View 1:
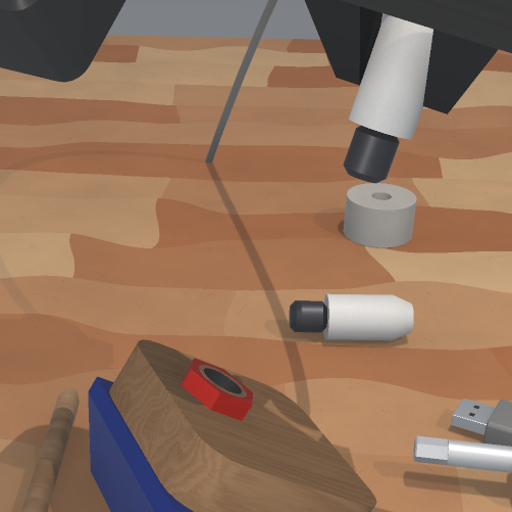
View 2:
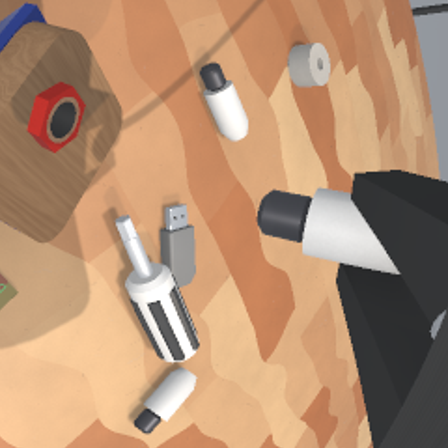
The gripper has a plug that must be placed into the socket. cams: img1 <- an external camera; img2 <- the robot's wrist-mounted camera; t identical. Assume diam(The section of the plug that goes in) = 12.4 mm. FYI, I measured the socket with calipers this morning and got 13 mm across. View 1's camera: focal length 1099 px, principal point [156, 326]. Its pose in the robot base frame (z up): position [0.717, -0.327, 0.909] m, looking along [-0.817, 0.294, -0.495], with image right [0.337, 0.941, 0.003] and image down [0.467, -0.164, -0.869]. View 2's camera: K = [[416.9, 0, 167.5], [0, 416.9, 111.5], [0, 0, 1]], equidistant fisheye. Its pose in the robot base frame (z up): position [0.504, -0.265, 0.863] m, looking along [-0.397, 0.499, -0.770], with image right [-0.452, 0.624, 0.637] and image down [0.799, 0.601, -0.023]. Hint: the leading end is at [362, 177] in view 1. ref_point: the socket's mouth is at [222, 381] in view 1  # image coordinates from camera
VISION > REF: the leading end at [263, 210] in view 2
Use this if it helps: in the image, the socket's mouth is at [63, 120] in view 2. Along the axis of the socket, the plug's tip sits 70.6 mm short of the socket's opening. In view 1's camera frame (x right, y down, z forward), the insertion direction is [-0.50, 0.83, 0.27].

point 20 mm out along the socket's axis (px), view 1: [258, 324]
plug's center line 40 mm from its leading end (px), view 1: [414, 33]
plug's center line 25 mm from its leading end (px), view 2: [353, 229]
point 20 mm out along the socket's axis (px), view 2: [111, 139]
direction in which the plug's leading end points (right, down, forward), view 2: [-0.84, -0.11, 0.54]
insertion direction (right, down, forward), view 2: [-0.87, -0.30, 0.40]
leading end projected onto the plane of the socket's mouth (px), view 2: [60, 129]
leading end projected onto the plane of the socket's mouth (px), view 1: [229, 387]
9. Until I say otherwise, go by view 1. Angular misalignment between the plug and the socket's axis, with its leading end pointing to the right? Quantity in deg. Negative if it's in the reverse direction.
12.7
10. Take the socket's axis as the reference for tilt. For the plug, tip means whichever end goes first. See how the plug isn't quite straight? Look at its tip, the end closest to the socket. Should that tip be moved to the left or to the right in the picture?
Left
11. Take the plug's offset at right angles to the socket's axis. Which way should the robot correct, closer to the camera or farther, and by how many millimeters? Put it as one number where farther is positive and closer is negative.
+1.6 mm
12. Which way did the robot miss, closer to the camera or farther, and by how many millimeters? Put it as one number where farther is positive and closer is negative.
-1.6 mm
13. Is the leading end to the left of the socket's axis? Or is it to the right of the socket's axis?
right
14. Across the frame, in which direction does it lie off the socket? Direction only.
right
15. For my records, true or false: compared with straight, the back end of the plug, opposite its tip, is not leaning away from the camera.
True
